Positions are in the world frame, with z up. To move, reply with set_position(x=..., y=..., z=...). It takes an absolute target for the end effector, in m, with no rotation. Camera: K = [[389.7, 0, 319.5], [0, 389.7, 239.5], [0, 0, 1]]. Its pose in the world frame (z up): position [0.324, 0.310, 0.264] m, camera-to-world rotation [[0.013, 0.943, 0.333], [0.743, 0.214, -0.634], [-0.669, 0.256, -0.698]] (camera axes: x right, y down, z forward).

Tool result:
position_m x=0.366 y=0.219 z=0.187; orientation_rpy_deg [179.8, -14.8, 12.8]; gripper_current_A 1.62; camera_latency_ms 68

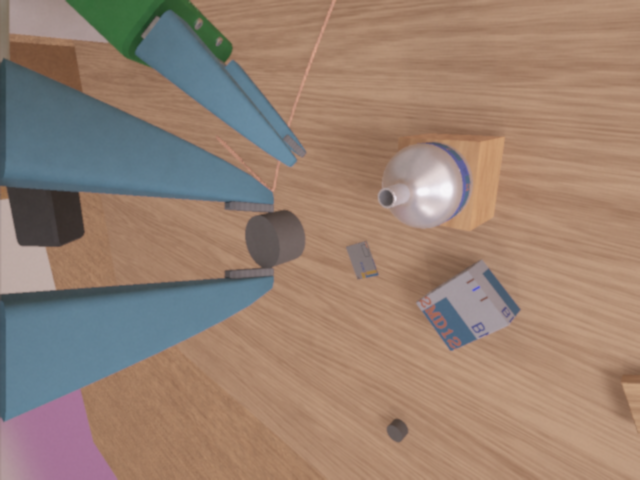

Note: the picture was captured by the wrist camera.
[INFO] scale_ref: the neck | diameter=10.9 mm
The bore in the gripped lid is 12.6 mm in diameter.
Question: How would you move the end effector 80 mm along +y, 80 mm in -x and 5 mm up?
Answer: set_position(x=0.286, y=0.299, z=0.192)

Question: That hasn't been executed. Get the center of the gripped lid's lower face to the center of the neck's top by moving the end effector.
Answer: set_position(x=0.372, y=0.202, z=0.100)
